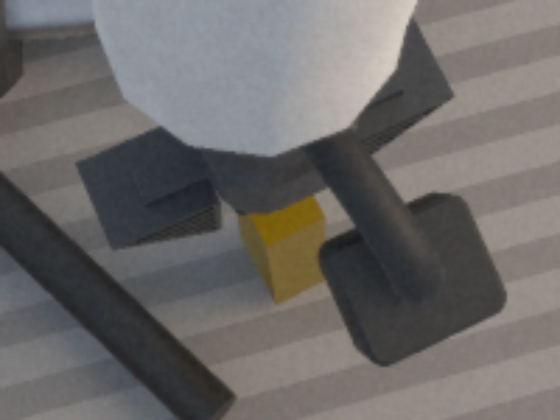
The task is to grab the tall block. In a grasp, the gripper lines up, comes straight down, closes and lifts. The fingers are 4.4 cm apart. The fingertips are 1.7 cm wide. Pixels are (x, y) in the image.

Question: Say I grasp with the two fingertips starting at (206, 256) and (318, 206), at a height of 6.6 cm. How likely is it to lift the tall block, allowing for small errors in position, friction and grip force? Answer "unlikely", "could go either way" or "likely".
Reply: likely
